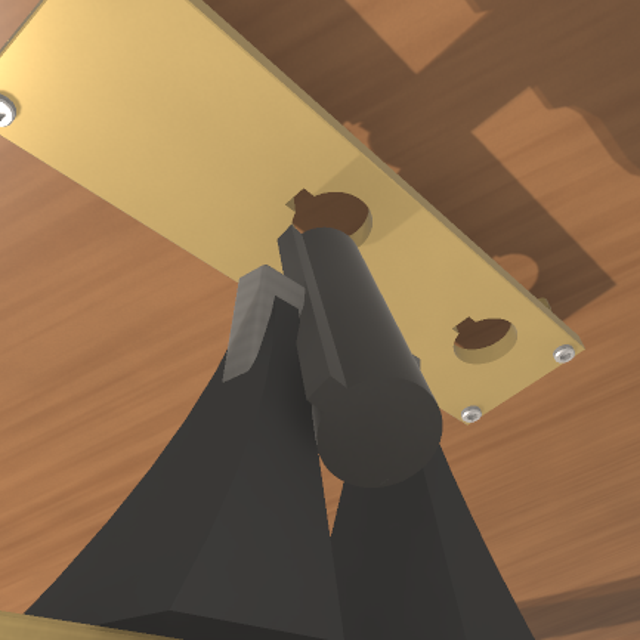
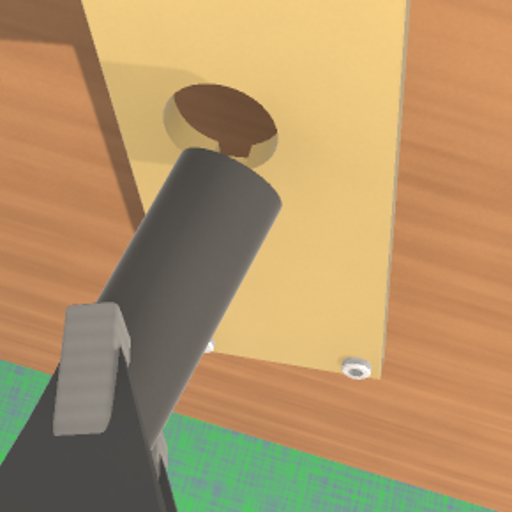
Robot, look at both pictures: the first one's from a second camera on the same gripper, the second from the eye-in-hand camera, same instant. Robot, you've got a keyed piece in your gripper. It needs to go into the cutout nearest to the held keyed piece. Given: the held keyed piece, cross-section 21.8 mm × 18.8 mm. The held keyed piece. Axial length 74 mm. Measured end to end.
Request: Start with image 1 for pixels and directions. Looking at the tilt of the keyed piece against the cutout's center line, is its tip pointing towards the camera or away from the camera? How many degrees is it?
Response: 20° away

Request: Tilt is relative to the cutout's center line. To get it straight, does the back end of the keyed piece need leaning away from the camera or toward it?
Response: Away from the camera

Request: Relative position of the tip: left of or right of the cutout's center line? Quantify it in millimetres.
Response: 4.0 mm left

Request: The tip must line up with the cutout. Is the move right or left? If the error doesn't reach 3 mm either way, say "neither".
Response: right

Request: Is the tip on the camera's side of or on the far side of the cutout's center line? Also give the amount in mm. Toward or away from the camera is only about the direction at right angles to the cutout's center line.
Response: 2.7 mm to the far side

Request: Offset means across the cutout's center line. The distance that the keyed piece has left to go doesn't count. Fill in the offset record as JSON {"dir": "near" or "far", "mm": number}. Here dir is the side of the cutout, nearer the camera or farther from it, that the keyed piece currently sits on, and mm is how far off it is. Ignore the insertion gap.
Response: {"dir": "far", "mm": 2.7}

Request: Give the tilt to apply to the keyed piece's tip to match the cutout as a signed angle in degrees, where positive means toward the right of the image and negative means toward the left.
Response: +4°

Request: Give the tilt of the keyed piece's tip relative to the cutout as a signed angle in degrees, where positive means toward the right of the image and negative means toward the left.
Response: -4°

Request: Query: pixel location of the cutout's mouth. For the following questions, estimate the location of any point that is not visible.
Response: x=332, y=225

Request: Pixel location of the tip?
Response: x=322, y=264

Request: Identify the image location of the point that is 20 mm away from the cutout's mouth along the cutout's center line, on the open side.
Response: x=342, y=278

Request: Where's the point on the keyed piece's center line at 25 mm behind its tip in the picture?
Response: x=336, y=304

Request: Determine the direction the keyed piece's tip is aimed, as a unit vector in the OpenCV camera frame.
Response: [-0.21, -0.35, 0.91]

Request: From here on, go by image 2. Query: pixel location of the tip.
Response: x=230, y=182

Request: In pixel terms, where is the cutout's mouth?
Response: x=219, y=129

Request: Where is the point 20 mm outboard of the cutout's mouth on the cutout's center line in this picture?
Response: x=188, y=219

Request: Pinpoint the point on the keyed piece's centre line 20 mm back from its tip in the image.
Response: x=173, y=286

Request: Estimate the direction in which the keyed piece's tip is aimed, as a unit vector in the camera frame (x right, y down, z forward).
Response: [0.47, -0.86, 0.18]

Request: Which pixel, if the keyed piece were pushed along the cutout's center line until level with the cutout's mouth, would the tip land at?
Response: x=246, y=133

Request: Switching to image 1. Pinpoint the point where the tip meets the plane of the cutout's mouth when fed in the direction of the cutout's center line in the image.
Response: x=318, y=236
